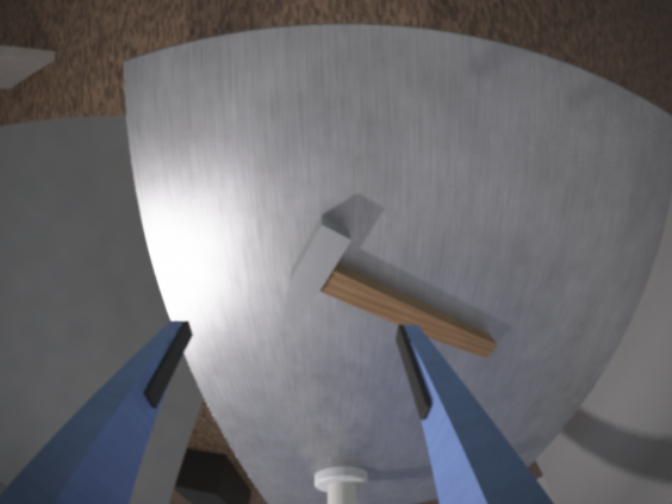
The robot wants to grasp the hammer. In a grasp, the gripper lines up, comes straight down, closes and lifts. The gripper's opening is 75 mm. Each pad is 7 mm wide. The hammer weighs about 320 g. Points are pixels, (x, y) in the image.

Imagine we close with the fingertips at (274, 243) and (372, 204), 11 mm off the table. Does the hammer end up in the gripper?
No
